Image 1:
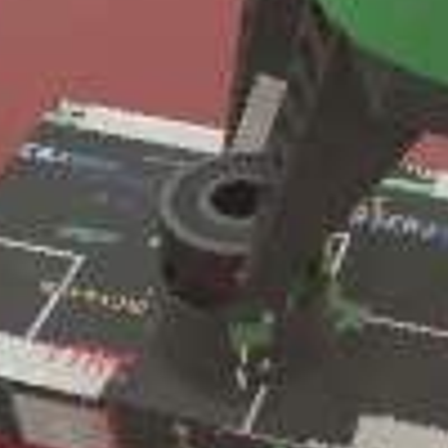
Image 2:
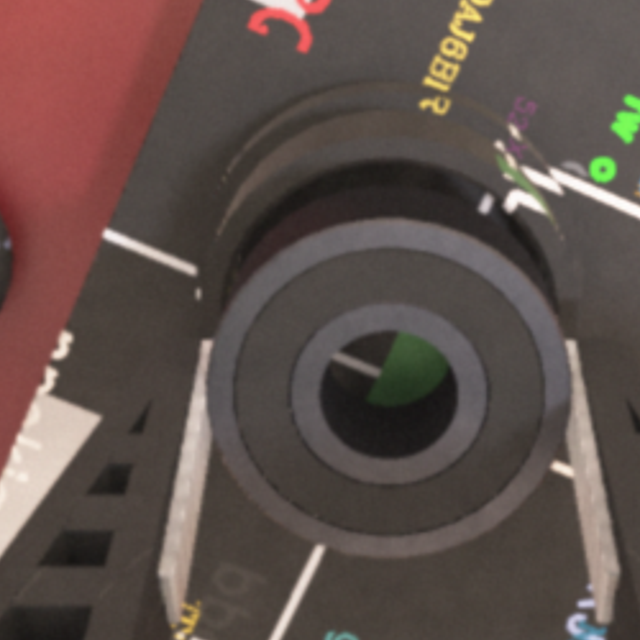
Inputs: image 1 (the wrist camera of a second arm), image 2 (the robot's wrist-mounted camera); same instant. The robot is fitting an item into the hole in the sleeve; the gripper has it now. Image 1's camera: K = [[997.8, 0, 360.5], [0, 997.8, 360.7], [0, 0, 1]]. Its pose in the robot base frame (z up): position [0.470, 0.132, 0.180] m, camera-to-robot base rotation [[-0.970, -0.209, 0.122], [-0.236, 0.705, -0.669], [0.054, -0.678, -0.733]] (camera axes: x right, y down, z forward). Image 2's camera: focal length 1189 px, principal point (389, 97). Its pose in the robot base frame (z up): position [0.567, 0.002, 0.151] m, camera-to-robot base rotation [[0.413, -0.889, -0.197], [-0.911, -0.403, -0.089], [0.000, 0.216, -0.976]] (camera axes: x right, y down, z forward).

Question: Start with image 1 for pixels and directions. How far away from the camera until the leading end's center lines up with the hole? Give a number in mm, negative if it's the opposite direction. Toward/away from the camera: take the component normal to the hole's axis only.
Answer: 0
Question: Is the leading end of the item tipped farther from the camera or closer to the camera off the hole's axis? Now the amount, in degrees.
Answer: 0.1 degrees farther
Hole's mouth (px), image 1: (243, 259)
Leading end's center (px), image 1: (242, 238)
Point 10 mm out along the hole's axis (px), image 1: (241, 222)
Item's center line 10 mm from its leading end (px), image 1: (240, 199)
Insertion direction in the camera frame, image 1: [-0.05, 0.68, 0.73]
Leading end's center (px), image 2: (389, 346)
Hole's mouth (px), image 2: (389, 321)
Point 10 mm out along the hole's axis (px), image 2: (389, 364)
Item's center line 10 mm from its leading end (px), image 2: (389, 394)
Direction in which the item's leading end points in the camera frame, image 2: [0.00, -0.21, 0.98]
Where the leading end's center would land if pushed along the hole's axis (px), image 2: (389, 322)
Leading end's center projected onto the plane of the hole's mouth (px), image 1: (243, 259)
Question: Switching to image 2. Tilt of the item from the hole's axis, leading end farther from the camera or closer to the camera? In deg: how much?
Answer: 0.1 degrees farther
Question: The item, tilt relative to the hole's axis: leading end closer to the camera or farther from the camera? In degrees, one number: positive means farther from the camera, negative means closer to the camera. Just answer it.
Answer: 0.1
